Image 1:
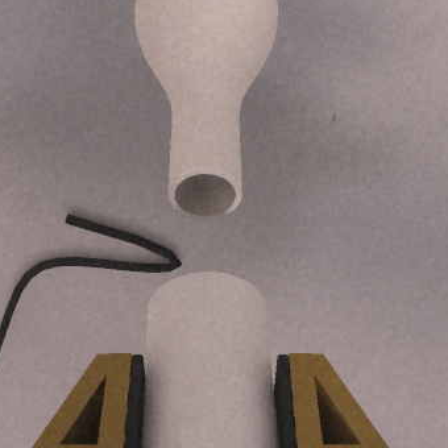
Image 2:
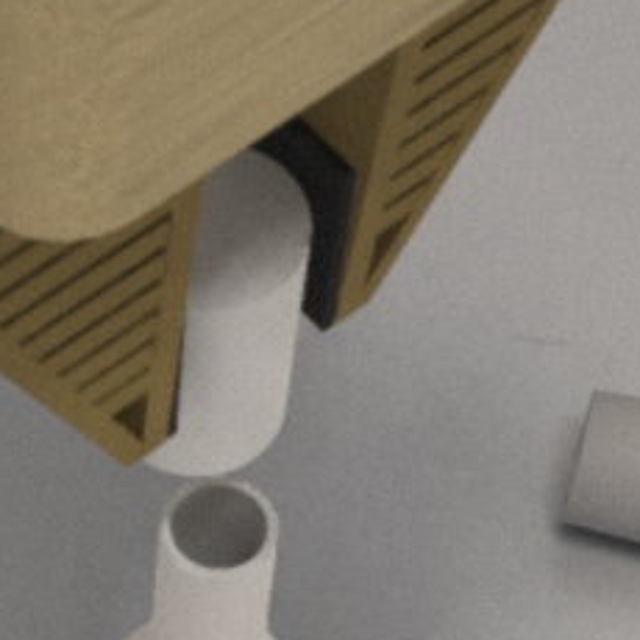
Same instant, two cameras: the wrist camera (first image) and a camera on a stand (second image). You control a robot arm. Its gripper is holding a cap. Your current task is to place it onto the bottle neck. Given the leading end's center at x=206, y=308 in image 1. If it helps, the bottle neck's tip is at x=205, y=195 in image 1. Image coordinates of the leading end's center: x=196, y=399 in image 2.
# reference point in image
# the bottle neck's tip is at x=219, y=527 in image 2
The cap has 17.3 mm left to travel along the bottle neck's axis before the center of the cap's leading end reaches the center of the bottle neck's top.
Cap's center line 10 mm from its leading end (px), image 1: x=208, y=372
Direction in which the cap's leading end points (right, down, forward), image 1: [-0.03, -0.63, 0.77]
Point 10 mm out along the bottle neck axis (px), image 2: x=224, y=471
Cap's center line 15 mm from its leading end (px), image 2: x=204, y=310
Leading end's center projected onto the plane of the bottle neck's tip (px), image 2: x=188, y=498
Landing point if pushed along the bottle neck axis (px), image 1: x=207, y=214
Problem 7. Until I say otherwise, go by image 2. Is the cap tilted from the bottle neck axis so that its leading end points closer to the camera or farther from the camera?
Farther
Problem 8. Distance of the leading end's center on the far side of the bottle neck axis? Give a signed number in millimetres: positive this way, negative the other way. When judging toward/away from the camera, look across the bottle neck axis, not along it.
2.8
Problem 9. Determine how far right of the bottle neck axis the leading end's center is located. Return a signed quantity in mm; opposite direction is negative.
-3.2
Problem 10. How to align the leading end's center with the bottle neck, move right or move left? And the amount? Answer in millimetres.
3.2 mm right
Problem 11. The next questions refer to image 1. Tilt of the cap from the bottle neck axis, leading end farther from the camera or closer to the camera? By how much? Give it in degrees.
2° farther
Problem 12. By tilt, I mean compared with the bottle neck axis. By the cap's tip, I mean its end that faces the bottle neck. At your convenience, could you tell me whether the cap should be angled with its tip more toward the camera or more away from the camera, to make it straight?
Toward
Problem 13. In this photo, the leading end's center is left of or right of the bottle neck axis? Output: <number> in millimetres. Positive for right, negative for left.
0.3
